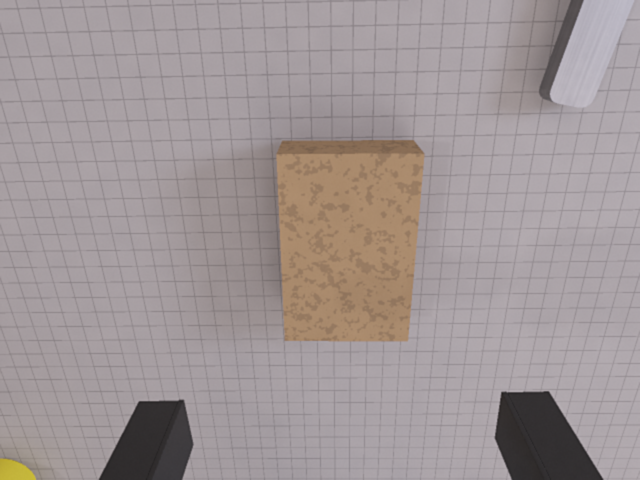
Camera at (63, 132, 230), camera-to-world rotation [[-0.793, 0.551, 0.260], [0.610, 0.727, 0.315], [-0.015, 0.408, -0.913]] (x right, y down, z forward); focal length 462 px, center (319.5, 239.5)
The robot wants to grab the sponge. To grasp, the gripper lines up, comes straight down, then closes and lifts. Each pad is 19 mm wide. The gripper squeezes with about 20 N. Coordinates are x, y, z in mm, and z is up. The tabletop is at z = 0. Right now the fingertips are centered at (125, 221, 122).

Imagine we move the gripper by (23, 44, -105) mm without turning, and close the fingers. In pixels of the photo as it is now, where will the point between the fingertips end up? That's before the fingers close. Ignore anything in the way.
(350, 342)

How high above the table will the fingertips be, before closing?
17 mm

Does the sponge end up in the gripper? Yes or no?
No
